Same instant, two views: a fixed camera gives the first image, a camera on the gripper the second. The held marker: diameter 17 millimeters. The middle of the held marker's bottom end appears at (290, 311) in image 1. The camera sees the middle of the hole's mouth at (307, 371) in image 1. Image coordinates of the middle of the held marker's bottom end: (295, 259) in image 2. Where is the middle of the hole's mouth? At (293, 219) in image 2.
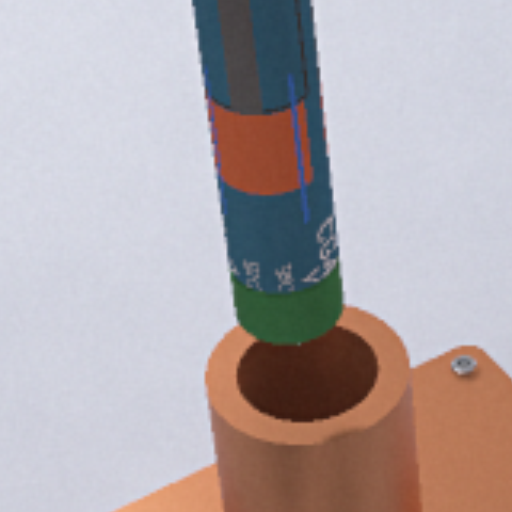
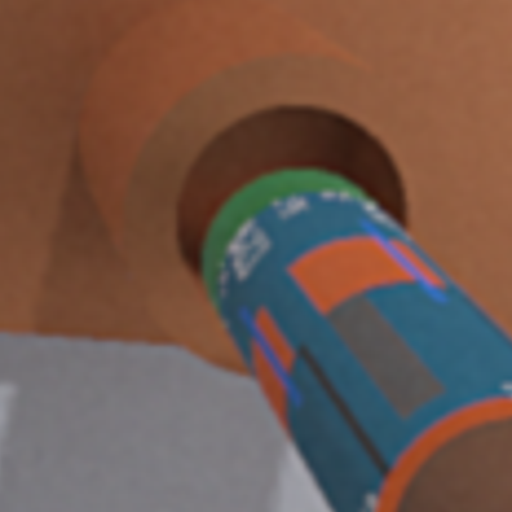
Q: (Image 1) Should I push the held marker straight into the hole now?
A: Yes. It's lined up and straight, so slide it straight in.
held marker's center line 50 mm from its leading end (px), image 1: (258, 53)
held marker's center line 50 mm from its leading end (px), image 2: (414, 411)
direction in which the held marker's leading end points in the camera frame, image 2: [-0.27, -0.15, 0.95]
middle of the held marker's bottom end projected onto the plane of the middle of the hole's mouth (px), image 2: (269, 226)
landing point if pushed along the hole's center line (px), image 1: (298, 380)
